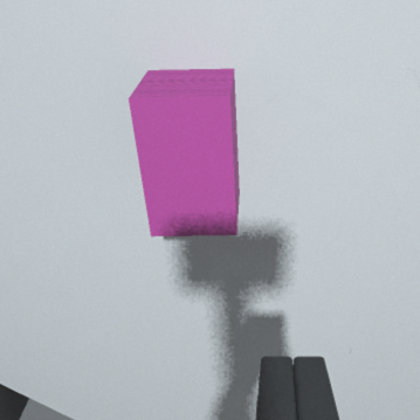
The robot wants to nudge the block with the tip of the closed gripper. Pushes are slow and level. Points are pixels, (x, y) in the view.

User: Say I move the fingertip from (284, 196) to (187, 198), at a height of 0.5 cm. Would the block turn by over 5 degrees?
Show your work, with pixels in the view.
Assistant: In the view, it goes mostly left.
The center of mass is at (192, 152). Projected to the push's height, it's at (195, 140).
The push's line passes below the center of mass.
Pushing left, below the center of mass, turns it clockwise.
Answer: Yes.
